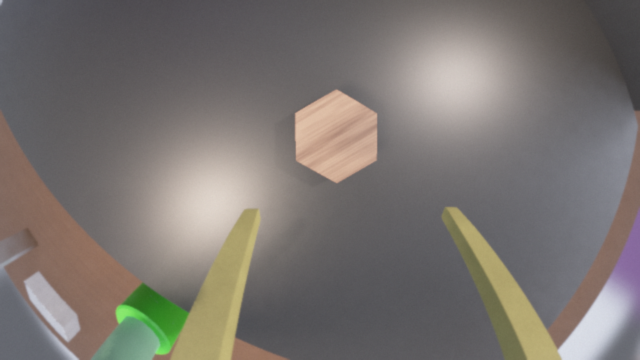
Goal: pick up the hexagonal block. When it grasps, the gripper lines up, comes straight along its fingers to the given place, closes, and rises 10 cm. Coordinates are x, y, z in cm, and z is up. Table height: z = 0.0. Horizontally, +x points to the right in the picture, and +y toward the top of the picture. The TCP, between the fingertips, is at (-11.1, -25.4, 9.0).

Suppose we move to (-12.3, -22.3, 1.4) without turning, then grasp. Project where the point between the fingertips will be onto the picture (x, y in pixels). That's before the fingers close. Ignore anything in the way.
(324, 135)

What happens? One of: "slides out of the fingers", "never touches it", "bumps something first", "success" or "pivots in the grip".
success

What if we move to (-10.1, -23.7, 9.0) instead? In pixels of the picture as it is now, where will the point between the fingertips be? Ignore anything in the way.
(382, 175)

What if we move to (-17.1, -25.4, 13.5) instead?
(167, 266)

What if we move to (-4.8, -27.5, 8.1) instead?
(461, 239)
